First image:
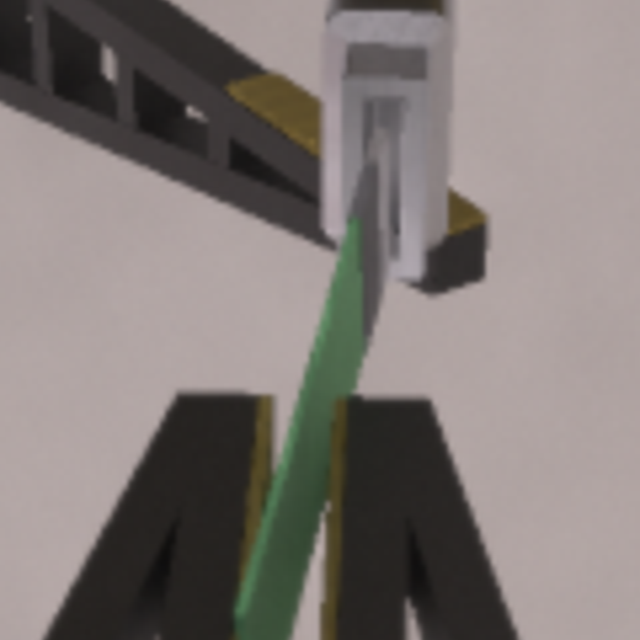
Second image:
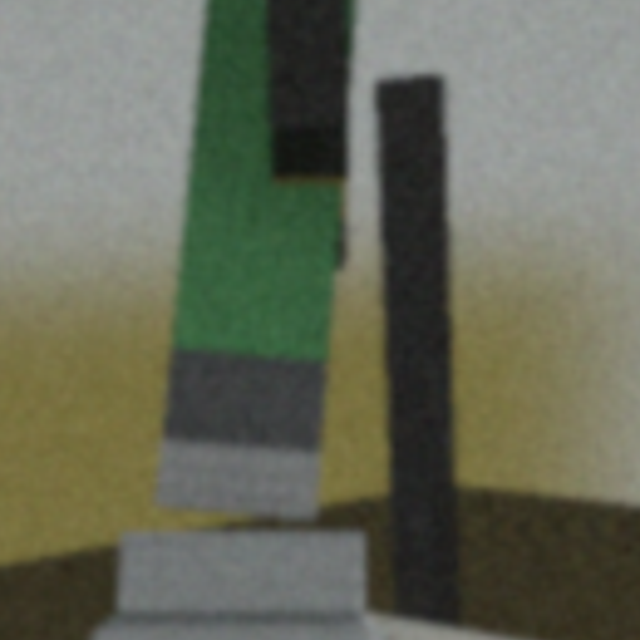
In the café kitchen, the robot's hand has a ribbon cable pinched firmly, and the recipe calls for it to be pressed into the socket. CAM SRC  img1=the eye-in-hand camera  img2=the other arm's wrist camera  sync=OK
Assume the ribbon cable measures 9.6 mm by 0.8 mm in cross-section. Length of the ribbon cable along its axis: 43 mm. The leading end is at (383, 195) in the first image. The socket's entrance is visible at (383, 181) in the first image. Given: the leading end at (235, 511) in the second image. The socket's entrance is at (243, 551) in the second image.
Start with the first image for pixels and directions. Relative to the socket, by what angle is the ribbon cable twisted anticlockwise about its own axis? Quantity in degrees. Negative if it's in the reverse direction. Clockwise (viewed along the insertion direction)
+2
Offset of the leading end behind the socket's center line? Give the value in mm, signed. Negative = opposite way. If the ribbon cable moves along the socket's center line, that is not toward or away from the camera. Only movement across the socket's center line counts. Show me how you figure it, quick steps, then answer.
The first image: leading end at (383, 195), socket at (383, 181)
The second image: leading end at (235, 511), socket at (243, 551)
Let g be the gap along the axis, d the offset away from the first image's camera, and s the offset to the right in the first image
s ≈ 0.1 mm
In the first image it looks 0.8 mm out along the axis: 0.47 g + 0.88 d = 0.8
In the second image it looks 2.4 mm out along the axis: 0.9 g + 0.04 d - 0.43 s = 2.4
Solving: g = 2.7 mm, d = -0.6 mm
Answer: -0.6
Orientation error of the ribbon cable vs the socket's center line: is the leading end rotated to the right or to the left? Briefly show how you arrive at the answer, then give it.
Leading end at (383, 195)
30 mm back along its center line: (296, 512)
If it were straight, that would be at (359, 479)
The difference has a component of 61.0 px to the left
At about 19.9 px/mm, that's 61.0 / 19.9 = 3.1 mm
Its rear end leans asin(3.1 / 30) = 6° that way, so its leading end points to the right
Answer: right
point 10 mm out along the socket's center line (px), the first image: (376, 261)
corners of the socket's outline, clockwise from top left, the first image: (367, 101), (402, 103), (397, 258), (365, 257)
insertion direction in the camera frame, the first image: [0.02, -0.58, 0.81]
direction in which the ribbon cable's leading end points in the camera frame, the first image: [0.13, -0.64, 0.76]
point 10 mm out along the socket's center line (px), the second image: (245, 403)
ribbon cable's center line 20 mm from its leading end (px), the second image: (263, 208)
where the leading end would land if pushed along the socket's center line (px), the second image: (235, 552)
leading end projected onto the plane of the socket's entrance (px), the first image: (384, 174)
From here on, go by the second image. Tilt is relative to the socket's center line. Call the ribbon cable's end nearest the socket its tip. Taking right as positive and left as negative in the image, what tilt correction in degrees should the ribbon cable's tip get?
4°
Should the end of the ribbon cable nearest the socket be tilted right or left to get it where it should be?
right
